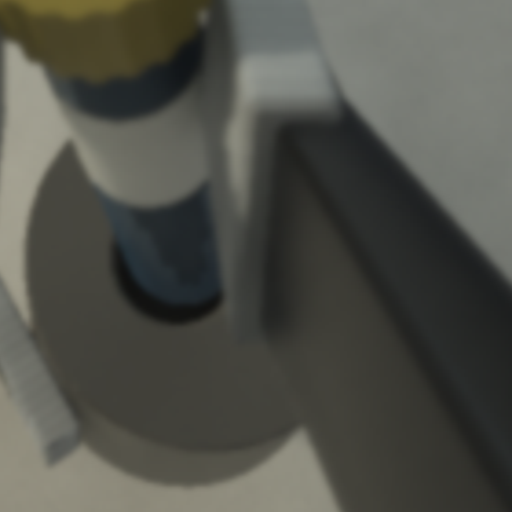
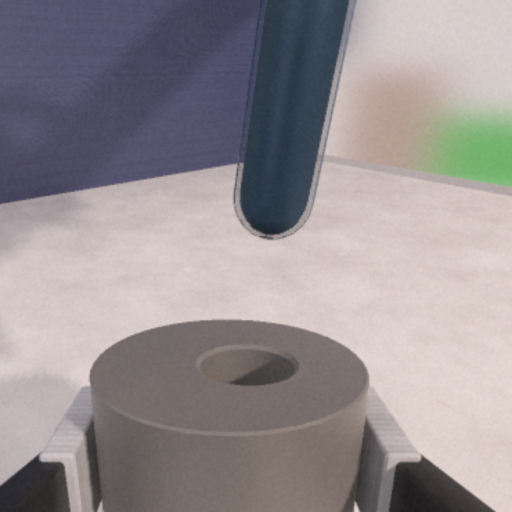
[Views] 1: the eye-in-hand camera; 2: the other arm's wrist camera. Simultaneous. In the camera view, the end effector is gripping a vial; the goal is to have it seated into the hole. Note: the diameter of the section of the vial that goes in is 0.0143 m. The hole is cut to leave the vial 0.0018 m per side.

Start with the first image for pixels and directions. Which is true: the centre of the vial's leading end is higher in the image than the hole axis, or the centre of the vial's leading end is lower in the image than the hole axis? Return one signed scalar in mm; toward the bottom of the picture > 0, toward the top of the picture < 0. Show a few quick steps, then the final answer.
Tip at (186, 257), hole at (175, 258)
Gap along the axis ≈ 22.8 mm
Pushed straight in, it lands at (174, 300)
Its miss has a component of 41.6 px toward the bottom of the picture
Scale that way ≈ 7.23 px/mm
Offset = 41.6 / 7.23 = 5.8 mm
Final answer: 5.8

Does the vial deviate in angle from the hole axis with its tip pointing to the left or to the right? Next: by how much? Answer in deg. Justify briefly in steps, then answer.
Tip at (186, 257)
50 mm back along its center line: (143, 113)
If it were straight, that would be at (225, 118)
The difference has a component of 81.9 px to the left
At about 10.41 px/mm, that's 81.9 / 10.41 = 7.9 mm
Its tail end leans asin(7.9 / 50) = 9° that way, so its tip points to the right
Final answer: right, 9°

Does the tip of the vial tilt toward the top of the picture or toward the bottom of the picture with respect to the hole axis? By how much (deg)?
down, 1°

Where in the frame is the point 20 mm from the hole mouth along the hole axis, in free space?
(186, 218)

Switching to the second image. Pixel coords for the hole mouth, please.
(247, 362)

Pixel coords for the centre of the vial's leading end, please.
(266, 237)

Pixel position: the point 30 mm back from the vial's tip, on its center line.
(299, 48)

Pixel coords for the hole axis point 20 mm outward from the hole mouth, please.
(249, 258)

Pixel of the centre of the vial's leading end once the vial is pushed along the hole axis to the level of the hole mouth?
(262, 353)

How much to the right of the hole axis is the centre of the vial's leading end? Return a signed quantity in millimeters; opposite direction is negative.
3.0

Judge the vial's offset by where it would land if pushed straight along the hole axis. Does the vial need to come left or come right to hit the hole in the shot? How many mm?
Left, 3.0 mm
